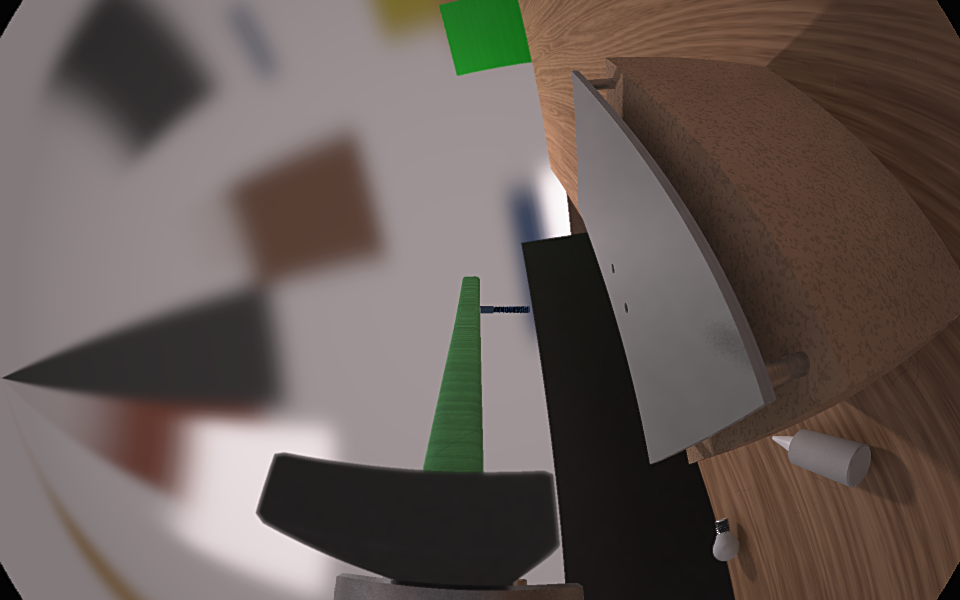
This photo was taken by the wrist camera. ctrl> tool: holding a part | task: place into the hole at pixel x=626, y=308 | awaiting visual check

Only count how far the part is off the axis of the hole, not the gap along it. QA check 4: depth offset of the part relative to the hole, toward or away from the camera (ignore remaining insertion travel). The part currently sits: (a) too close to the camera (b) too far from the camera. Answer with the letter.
b
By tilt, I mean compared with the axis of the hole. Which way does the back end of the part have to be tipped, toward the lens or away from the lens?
Away from the lens
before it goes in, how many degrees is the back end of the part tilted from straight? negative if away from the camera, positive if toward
+8°
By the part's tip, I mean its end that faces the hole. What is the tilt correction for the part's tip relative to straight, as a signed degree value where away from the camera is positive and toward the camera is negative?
-8°
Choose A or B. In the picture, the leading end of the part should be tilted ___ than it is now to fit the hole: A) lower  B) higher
B
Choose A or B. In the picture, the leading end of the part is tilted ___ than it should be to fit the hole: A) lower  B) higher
A
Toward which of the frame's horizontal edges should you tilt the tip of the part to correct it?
Toward the top edge
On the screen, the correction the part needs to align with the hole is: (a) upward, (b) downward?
(b) downward
